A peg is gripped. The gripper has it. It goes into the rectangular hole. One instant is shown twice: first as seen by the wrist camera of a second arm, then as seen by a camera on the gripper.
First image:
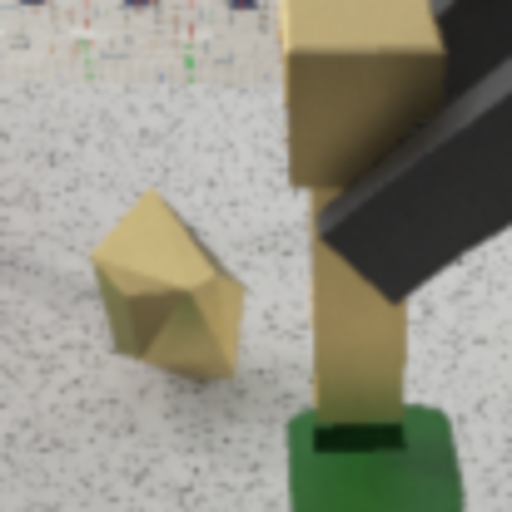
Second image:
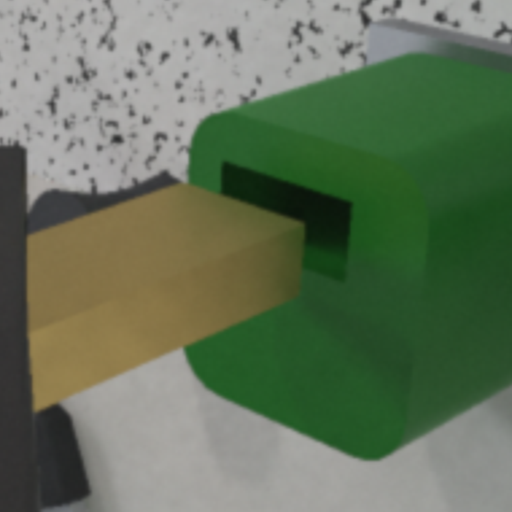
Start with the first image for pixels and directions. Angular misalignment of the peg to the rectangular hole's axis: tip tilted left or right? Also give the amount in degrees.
0°

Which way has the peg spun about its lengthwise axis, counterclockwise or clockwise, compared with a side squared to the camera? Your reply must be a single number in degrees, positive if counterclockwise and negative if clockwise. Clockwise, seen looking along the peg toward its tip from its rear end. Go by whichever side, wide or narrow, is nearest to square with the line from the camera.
+4

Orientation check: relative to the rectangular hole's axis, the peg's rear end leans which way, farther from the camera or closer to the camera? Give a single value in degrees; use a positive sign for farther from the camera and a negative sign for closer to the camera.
0

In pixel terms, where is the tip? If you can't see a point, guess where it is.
[358, 409]

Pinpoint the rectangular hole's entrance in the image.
[359, 437]

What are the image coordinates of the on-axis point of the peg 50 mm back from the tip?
[359, 224]

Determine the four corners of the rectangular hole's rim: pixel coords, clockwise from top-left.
[311, 425], [403, 422], [407, 450], [313, 454]

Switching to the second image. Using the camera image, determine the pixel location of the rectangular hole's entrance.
[282, 220]

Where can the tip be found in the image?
[239, 237]

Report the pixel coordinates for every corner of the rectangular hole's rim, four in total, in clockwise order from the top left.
[221, 160], [352, 202], [345, 283], [217, 236]

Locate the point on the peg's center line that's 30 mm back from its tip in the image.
[79, 300]

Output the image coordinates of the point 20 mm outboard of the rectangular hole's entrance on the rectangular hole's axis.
[183, 258]

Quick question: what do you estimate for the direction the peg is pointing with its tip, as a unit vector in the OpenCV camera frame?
[0.73, -0.31, 0.61]

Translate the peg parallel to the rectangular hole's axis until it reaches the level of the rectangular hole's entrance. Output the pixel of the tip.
[281, 221]

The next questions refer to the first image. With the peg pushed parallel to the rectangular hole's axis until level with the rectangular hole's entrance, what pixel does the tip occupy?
[358, 438]
